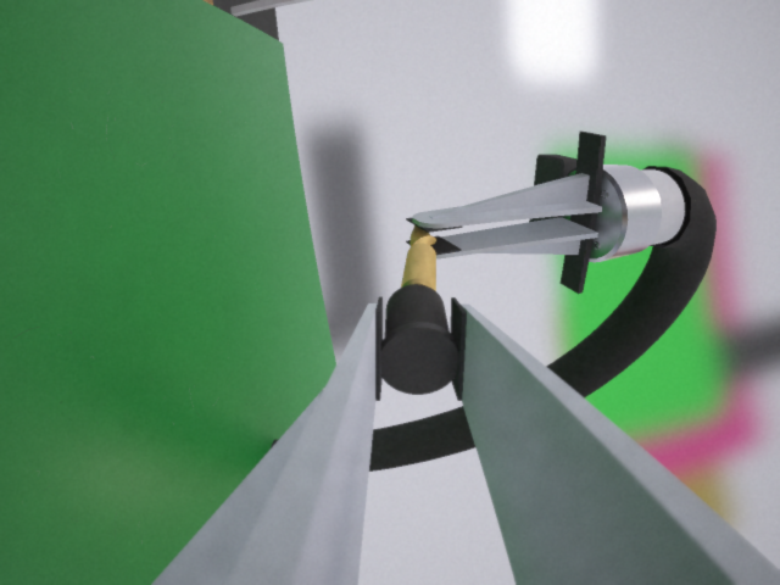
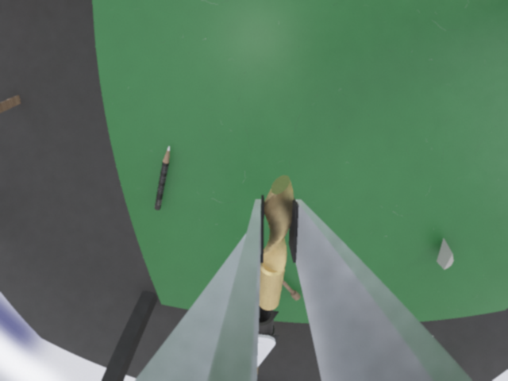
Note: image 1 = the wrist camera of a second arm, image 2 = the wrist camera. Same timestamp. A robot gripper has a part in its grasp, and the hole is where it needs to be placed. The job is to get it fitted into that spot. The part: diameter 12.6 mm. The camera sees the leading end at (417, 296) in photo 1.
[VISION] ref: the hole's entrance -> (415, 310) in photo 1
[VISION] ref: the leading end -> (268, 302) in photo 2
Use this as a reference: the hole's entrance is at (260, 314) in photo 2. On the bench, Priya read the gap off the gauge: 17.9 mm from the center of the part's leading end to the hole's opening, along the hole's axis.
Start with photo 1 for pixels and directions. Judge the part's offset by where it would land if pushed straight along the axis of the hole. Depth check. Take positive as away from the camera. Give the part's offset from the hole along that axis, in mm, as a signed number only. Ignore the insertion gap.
+4.7

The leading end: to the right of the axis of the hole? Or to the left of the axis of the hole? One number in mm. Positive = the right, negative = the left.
1.1

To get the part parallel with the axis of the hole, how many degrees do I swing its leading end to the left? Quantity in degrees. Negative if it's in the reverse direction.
-5

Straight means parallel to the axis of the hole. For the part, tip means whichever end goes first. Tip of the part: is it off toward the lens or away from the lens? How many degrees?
Toward the lens, 2°

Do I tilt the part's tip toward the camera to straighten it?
No.
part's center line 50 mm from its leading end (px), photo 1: (422, 248)
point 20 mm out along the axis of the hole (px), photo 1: (413, 282)
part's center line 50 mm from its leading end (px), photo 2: (273, 252)
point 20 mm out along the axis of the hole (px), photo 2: (261, 298)
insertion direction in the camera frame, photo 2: [0.01, 0.83, 0.56]
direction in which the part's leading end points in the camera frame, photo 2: [-0.01, 0.78, 0.63]
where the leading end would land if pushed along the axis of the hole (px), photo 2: (267, 316)
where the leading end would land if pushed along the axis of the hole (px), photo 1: (420, 323)

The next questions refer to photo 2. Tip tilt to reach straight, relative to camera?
5° toward the camera.
